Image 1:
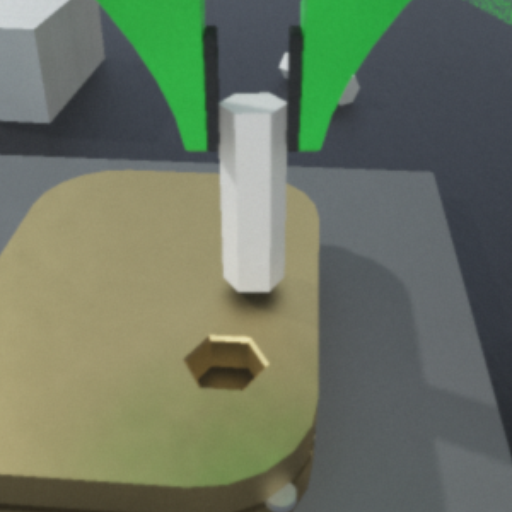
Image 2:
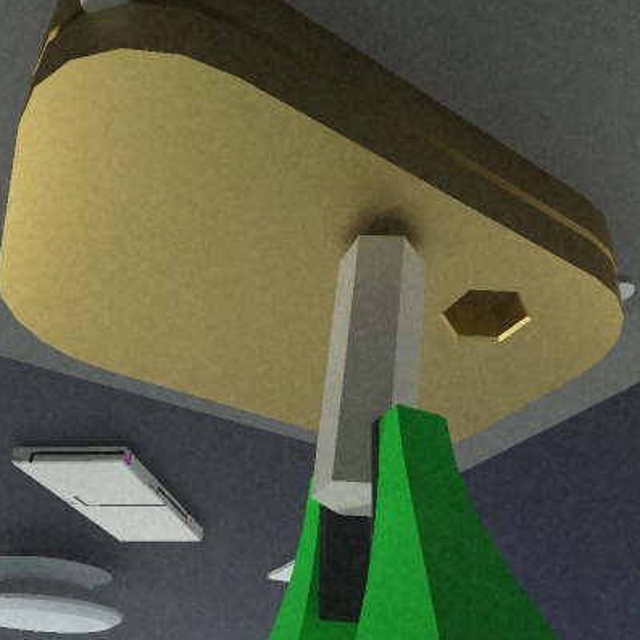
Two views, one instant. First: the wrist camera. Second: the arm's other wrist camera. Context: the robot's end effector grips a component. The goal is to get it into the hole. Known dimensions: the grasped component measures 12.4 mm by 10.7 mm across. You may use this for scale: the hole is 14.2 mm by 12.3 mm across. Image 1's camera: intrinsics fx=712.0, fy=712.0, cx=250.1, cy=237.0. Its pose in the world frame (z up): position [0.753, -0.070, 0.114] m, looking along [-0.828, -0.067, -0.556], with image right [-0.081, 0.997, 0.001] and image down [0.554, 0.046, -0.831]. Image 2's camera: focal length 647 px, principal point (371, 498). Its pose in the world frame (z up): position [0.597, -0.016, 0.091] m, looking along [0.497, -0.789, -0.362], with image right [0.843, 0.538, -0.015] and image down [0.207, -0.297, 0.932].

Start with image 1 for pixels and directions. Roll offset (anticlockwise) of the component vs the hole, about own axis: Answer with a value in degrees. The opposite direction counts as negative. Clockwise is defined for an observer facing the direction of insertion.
+5
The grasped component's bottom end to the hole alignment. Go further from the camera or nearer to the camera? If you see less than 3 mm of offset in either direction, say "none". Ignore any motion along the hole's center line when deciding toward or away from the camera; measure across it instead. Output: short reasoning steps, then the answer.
Image 1: tip at (253, 276), hole at (225, 361)
Image 2: tip at (382, 264), hole at (485, 317)
Let g be the gap along the axis, d the offset away from image 1's camera, and s the offset to the right in image 1
s ≈ 5.5 mm
In image 1 it looks 16.8 mm out along the axis: 0.72 g + 0.69 d - 0.02 s = 16.8
In image 2 it looks -8.9 mm out along the axis: 0.8 g - 0.37 d - 0.47 s = -8.9
Solving: g = 2.3 mm, d = 22.1 mm
Final answer: Nearer
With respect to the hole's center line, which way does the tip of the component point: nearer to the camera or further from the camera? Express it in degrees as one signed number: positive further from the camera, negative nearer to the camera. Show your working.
Tip at (253, 276)
30 mm back along its center line: (253, 138)
If it were straight, that would be at (254, 143)
The difference has a component of 4.9 px further from the camera
At about 2.45 px/mm, that's 4.9 / 2.45 = 2.0 mm
Its tail end leans asin(2.0 / 30) = 4° that way, so its tip points nearer to the camera
Final answer: -4
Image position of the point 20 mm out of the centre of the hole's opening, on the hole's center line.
(223, 271)
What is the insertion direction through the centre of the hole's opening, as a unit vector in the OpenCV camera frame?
[0.00, 0.83, 0.56]
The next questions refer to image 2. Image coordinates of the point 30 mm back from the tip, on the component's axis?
(365, 450)
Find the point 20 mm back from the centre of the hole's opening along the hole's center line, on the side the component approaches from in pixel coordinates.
(491, 424)
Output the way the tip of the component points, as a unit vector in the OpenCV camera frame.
[0.08, -0.92, 0.38]
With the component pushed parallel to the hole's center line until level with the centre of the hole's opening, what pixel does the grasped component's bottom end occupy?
(382, 251)
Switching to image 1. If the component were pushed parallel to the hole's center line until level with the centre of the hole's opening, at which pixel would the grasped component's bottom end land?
(253, 285)
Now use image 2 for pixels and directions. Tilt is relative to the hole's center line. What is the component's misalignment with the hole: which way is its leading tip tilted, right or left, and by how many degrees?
Right, 3 degrees
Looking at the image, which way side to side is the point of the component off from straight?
Right
